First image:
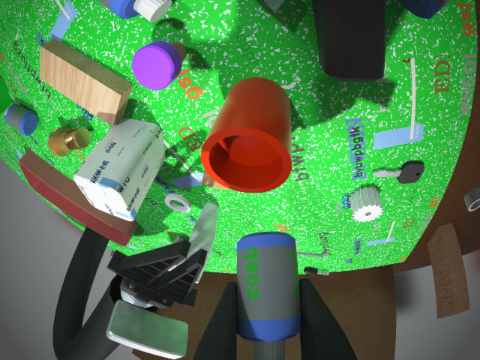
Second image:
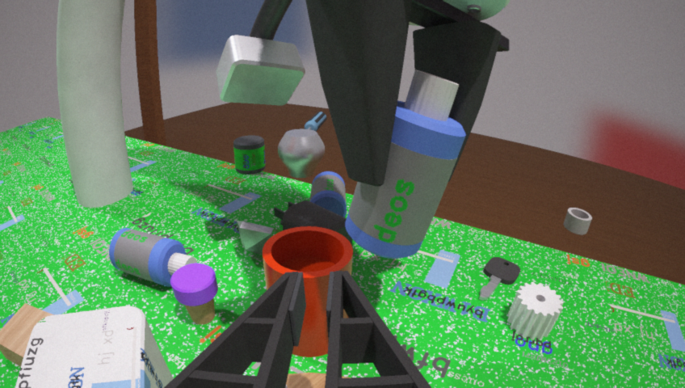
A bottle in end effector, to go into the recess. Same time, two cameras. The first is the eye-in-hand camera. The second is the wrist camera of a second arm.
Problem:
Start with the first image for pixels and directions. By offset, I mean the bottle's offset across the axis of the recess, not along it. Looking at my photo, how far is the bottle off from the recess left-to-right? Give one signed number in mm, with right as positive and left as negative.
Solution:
+14 mm
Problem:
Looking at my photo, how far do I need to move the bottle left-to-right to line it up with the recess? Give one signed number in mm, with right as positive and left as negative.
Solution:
-14 mm
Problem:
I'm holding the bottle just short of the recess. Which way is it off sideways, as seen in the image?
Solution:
Right.
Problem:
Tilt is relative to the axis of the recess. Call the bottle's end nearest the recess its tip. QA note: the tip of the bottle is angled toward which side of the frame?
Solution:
Left
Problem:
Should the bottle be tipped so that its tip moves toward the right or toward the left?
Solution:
Its tip should move toward the right.
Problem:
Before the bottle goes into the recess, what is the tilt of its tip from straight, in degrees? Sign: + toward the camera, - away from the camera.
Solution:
+8°
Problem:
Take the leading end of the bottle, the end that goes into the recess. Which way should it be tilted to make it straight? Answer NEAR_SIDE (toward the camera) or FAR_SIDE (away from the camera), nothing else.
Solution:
FAR_SIDE
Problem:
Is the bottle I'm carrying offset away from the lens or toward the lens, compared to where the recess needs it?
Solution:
It's offset away from the lens.
